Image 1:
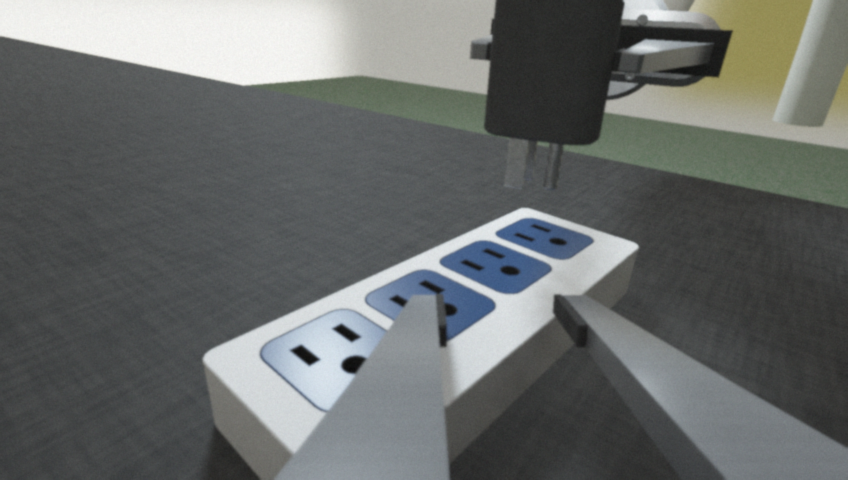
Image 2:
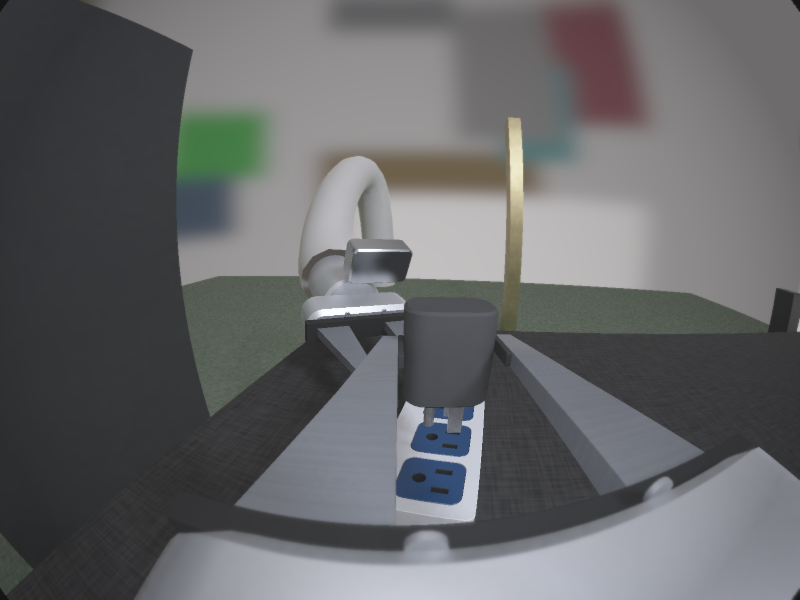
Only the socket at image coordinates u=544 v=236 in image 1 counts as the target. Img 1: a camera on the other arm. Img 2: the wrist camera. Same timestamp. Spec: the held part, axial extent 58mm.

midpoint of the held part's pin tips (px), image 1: (533, 185)
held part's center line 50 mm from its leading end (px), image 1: (554, 28)
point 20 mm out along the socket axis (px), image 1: (552, 187)
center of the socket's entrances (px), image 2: (431, 479)
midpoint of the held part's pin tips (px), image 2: (440, 424)
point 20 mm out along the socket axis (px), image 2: (433, 449)
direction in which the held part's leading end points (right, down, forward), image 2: [-0.02, 0.97, 0.26]
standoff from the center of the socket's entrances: 24 mm
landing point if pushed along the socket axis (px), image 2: (437, 460)
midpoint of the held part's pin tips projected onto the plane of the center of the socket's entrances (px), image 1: (523, 246)
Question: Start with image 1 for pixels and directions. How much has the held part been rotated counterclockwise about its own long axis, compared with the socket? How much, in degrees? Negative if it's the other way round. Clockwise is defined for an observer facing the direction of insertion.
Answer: 15
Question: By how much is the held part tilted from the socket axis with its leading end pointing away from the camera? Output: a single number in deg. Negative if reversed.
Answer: -2
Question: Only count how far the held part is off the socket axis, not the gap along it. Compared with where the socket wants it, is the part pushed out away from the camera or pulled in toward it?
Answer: Pulled in
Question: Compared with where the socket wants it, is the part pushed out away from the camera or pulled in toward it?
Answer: Pulled in
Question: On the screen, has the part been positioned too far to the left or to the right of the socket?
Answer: It has been positioned too far to the left.
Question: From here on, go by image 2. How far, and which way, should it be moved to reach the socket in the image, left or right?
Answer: 2 mm left
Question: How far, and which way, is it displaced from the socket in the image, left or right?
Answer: 2 mm right
